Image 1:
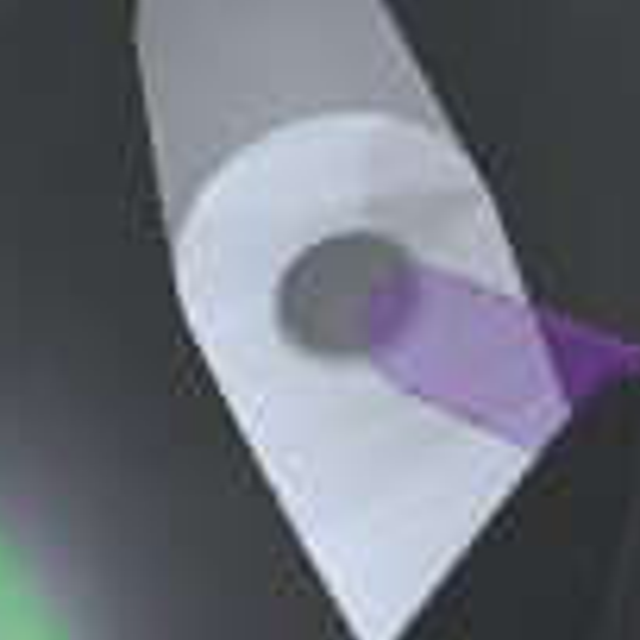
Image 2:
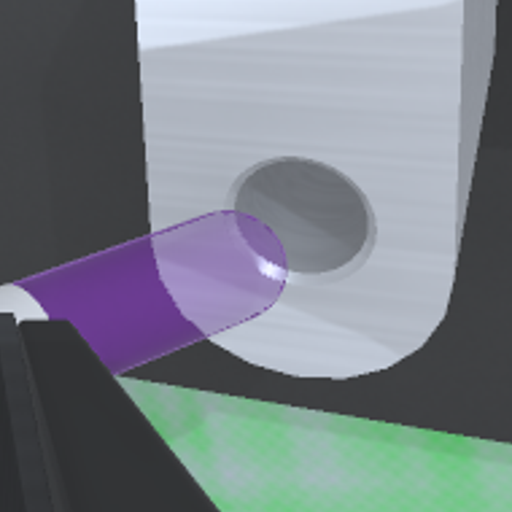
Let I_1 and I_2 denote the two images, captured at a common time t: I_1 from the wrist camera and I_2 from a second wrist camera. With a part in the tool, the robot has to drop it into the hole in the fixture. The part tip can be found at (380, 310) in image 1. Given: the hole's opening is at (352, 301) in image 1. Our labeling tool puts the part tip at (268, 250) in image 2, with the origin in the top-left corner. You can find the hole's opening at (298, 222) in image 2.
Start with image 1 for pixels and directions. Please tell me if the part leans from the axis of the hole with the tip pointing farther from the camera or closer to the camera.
Closer
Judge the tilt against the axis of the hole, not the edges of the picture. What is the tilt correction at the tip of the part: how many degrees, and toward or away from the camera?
6° away from the camera
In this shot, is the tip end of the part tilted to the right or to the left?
It's tilted to the left.
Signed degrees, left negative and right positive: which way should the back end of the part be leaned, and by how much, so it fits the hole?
-32°
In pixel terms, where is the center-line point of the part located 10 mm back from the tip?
(494, 361)
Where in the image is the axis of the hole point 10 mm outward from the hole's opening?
(384, 386)
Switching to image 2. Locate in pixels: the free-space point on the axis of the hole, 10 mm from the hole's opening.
(270, 292)
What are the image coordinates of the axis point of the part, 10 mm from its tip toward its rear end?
(165, 290)
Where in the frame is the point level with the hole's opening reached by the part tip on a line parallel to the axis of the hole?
(277, 228)
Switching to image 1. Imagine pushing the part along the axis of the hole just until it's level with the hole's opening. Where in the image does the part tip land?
(369, 284)
